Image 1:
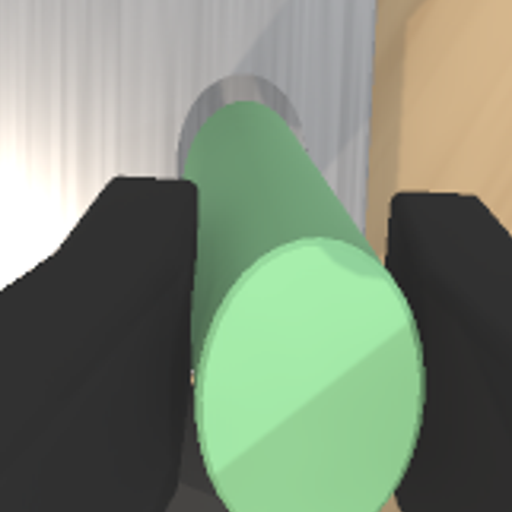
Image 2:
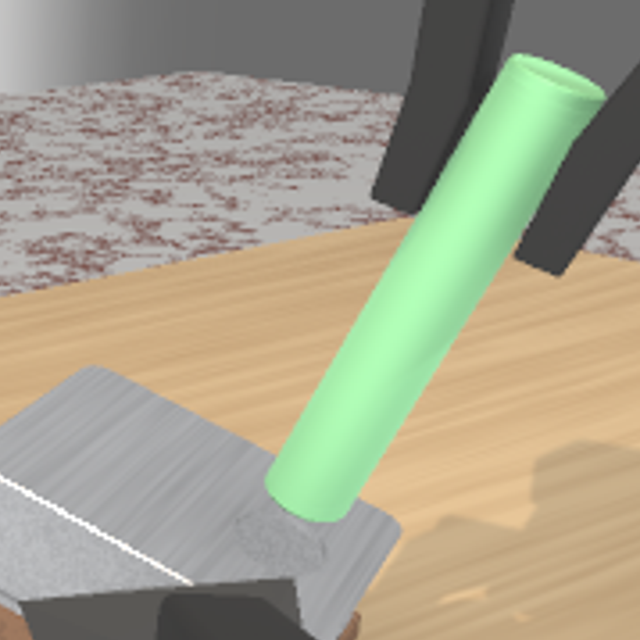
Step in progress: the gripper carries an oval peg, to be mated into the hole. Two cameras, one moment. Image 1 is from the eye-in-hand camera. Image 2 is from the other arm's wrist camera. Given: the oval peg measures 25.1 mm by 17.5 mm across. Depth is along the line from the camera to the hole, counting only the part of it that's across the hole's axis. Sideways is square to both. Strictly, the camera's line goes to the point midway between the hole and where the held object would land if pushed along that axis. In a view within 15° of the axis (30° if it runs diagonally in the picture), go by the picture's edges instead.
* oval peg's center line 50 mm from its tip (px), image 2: (435, 279)
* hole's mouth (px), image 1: (241, 162)
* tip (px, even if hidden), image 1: (243, 186)
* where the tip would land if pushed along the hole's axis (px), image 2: (279, 543)
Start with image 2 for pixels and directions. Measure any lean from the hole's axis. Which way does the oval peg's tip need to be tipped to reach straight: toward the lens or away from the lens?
Away from the lens, by 1.9°.
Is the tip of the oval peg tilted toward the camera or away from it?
toward
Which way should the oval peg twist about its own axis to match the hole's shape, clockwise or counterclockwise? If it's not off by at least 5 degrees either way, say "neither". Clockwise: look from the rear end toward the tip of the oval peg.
neither
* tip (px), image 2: (305, 495)
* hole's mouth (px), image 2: (280, 541)
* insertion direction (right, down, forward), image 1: [-0.03, -0.21, 0.98]
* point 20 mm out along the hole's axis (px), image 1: (244, 190)
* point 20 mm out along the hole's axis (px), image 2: (324, 462)
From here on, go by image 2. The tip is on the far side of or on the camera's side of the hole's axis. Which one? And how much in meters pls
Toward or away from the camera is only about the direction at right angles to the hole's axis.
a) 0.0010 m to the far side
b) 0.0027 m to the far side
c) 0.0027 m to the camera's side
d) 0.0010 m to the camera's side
d
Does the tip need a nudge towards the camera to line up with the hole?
no
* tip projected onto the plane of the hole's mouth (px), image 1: (241, 169)
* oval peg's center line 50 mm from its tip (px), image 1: (270, 270)
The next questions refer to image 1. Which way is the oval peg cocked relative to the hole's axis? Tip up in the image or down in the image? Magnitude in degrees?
down, 2.0 degrees
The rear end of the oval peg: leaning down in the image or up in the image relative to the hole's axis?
up
